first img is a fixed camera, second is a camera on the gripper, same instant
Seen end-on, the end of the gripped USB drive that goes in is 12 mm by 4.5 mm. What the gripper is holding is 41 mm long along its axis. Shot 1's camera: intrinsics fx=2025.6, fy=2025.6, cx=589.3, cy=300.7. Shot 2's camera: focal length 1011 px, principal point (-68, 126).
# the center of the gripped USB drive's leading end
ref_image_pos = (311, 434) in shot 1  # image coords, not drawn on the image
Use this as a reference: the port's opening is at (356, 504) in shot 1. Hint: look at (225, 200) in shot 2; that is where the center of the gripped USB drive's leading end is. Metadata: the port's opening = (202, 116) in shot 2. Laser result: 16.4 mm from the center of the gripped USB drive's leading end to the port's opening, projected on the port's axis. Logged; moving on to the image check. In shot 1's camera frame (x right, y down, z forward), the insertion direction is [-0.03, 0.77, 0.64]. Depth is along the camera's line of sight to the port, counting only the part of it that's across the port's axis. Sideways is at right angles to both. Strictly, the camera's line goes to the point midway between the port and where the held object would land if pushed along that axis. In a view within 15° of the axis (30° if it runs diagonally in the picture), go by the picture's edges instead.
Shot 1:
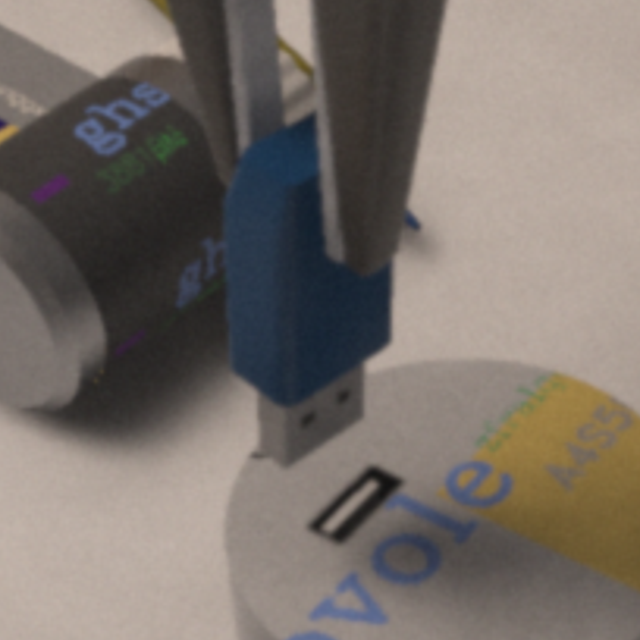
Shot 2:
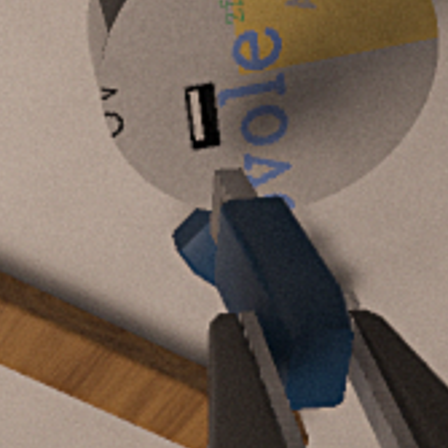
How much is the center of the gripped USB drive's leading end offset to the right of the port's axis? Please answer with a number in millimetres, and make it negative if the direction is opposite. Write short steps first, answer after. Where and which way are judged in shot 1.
Tip at (311, 434), port at (356, 504)
Gap along the axis ≈ 16.4 mm
Pushed straight in, it lands at (320, 536)
Its miss has a component of 38.4 px left
Scale that way ≈ 8.56 px/mm
Offset = 38.4 / 8.56 = 4.5 mm
Answer: -4.5

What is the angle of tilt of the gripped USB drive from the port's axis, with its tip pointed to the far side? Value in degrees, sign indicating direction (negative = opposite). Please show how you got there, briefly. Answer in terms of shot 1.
Tip at (311, 434)
30 mm back along its center line: (311, 227)
If it were straight, that would be at (294, 219)
The difference has a component of 8.1 px to the near side
At about 5.92 px/mm, that's 8.1 / 5.92 = 1.4 mm
Its back end leans asin(1.4 / 30) = 3° that way, so its tip points to the far side
Answer: +3

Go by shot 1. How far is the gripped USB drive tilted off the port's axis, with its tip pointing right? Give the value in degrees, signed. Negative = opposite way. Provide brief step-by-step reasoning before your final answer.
Tip at (311, 434)
30 mm back along its center line: (311, 227)
If it were straight, that would be at (294, 219)
The difference has a component of 16.9 px right
At about 9.89 px/mm, that's 16.9 / 9.89 = 1.7 mm
Its back end leans asin(1.7 / 30) = 3° that way, so its tip points left
Answer: -3

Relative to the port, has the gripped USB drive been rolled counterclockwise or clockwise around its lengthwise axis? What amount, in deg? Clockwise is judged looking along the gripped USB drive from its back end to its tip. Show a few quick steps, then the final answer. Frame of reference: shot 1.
Across its tip, its midline runs from (271, 460) to (351, 408)
Matched to the port, that would run from (277, 465) to (344, 403)
So it's rolled about 10° clockwise
Answer: Clockwise, 10°

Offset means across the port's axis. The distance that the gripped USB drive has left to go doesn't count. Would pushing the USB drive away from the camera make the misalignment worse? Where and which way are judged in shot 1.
No

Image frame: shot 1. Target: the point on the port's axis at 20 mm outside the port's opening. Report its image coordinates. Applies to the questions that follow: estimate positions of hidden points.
(348, 378)

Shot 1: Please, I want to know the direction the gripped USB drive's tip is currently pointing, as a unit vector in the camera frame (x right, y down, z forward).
[-0.09, 0.75, 0.66]

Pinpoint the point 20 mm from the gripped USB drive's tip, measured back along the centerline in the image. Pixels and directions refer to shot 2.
(265, 273)

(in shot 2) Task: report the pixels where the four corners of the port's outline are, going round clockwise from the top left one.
(183, 87), (213, 82), (221, 145), (192, 150)

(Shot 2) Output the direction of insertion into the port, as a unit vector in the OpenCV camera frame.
[0.04, -0.47, 0.88]

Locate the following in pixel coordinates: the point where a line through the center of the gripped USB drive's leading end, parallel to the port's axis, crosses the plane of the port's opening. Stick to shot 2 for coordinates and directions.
(205, 149)

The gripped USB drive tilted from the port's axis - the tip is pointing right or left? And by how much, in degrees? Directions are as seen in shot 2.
Left, 4°

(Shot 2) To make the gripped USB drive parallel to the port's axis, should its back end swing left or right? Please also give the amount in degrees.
Left, 4°
